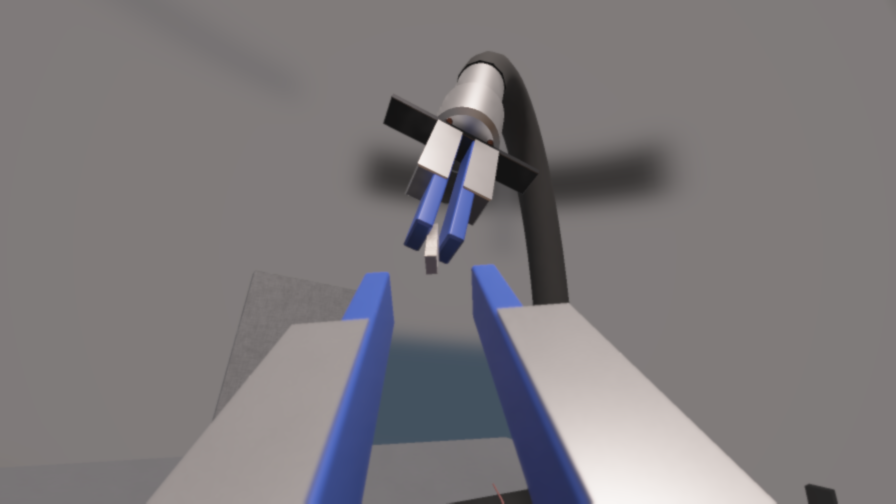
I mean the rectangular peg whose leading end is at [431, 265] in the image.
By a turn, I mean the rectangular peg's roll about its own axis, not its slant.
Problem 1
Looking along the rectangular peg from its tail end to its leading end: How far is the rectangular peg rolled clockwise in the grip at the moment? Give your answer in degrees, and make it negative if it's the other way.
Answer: +29
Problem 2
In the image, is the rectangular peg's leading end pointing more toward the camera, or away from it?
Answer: toward
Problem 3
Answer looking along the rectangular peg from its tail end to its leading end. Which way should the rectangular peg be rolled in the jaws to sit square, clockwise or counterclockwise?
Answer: counterclockwise
